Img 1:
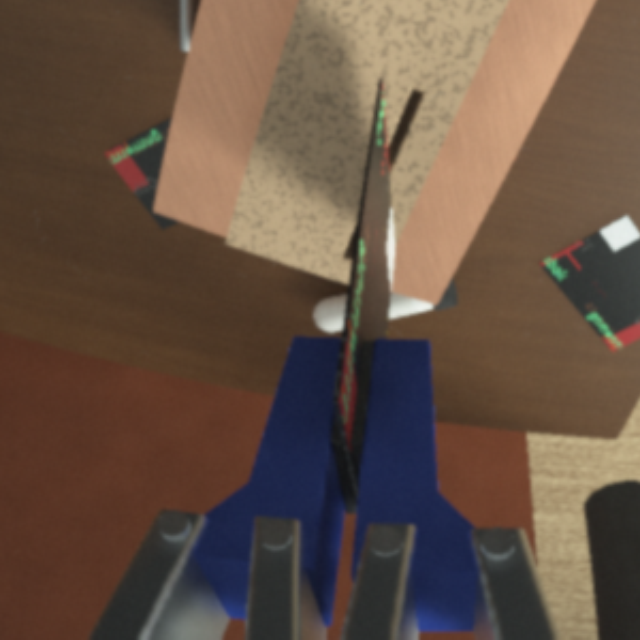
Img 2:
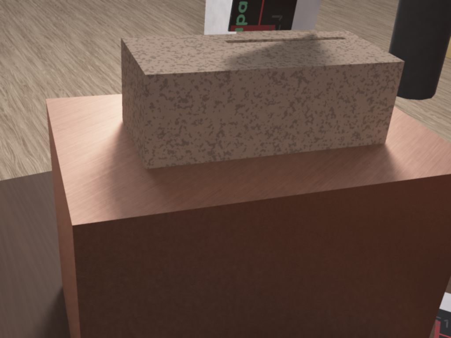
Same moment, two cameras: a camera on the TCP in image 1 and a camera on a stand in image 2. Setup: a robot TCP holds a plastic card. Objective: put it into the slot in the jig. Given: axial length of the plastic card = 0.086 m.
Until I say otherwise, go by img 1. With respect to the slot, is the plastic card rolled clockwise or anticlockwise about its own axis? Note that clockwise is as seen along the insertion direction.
anticlockwise
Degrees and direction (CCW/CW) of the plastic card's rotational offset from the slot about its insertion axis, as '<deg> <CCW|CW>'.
22 CCW
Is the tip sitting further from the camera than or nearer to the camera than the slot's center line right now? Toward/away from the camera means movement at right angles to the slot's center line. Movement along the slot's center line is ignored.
nearer
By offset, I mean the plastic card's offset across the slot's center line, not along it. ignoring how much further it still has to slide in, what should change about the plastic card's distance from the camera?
make it farther
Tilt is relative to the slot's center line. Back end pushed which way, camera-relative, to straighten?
Toward the camera.
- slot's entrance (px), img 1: (379, 181)
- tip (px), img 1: (387, 169)
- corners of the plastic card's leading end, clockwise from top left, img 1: (379, 82), (383, 82), (394, 243), (391, 243)
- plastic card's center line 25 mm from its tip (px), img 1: (379, 240)
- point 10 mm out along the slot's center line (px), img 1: (376, 204)
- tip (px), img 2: (274, 30)
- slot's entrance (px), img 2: (287, 39)
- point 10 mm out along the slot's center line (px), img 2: (290, 16)
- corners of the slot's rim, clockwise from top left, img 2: (226, 40), (342, 37), (345, 38), (228, 42)
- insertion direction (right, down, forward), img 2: [-0.07, 0.87, 0.49]
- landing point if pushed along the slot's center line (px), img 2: (273, 40)
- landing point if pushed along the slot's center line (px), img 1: (388, 160)
